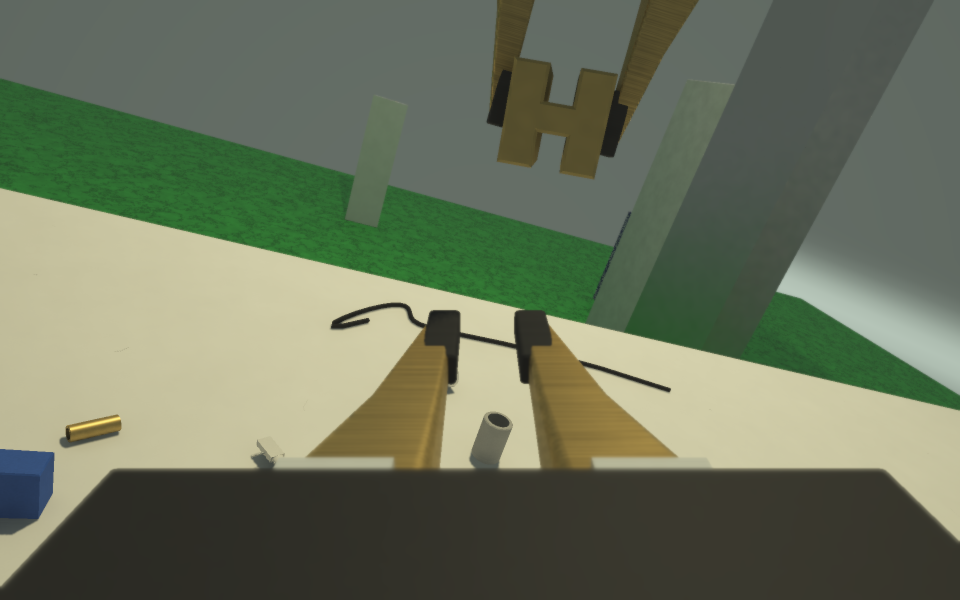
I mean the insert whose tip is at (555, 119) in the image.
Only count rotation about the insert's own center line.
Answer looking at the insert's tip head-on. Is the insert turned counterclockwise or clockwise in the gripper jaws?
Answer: counterclockwise
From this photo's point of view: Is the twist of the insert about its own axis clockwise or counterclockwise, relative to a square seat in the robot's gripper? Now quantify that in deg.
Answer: 6° counterclockwise
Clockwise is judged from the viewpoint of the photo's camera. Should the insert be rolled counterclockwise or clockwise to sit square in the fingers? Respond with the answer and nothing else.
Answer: clockwise
